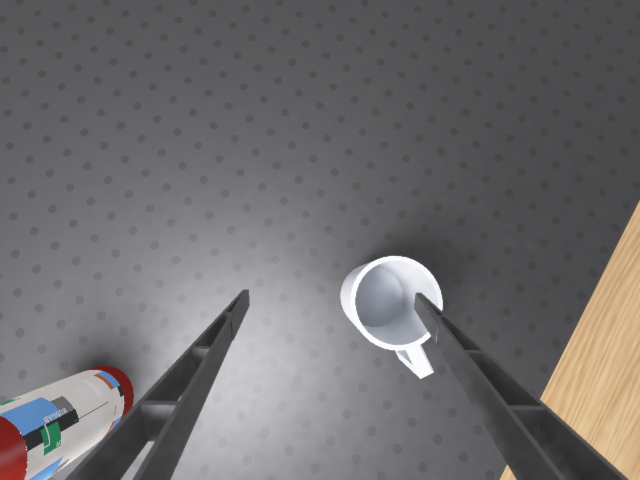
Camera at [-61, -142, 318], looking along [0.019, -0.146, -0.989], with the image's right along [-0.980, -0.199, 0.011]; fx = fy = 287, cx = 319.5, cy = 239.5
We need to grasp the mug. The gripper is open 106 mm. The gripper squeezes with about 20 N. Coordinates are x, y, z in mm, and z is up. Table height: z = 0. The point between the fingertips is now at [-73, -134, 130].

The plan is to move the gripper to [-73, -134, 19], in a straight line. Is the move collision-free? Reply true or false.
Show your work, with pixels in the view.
Path of the gripper's tip: [332, 298] to [326, 292]
Height above the table: 130 mm to 19 mm
After 89 mm, a finger hits the mug at [415, 341].
Answer: false
